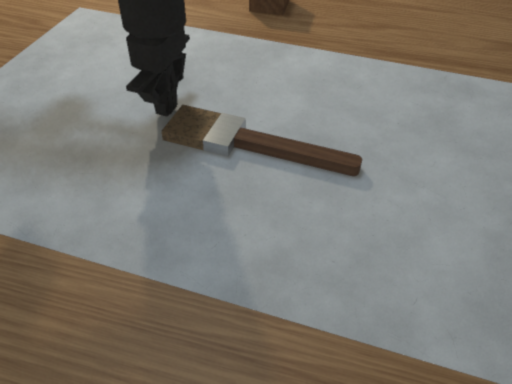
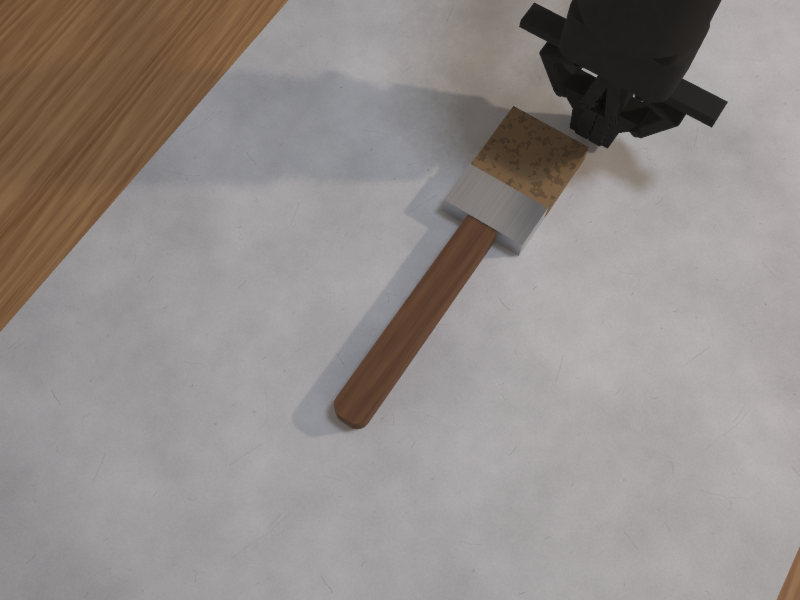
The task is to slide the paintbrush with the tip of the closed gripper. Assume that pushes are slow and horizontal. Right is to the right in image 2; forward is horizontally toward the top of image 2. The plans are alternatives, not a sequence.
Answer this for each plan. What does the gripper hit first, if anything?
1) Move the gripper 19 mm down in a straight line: The table
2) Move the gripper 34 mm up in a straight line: Nothing
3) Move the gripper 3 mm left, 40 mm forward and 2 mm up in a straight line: Nothing
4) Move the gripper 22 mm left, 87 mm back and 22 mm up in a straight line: The paintbrush
